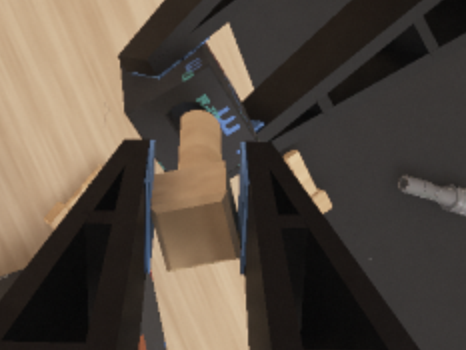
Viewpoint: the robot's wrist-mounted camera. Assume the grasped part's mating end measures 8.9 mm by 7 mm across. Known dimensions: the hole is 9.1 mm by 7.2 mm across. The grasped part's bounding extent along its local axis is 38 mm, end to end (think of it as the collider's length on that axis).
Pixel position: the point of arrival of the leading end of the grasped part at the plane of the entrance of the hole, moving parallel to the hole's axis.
(194, 119)
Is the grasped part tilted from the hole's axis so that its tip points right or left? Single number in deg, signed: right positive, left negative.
8
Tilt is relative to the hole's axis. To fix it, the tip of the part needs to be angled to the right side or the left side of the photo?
It needs to be angled to the left side.
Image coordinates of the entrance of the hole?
(187, 123)
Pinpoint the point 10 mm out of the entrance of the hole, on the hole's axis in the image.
(192, 142)
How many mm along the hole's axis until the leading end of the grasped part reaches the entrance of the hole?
6 mm
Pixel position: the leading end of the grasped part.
(198, 130)
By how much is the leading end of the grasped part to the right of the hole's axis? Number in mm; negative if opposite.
2
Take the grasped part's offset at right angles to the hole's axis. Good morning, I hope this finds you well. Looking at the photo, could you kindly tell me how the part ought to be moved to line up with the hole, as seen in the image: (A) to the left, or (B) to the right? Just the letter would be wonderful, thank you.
A
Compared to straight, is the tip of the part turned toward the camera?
Yes
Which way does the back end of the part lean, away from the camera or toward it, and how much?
Away from the camera, 2 degrees.
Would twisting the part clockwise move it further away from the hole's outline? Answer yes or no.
Yes
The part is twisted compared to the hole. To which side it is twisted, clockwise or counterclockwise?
Clockwise
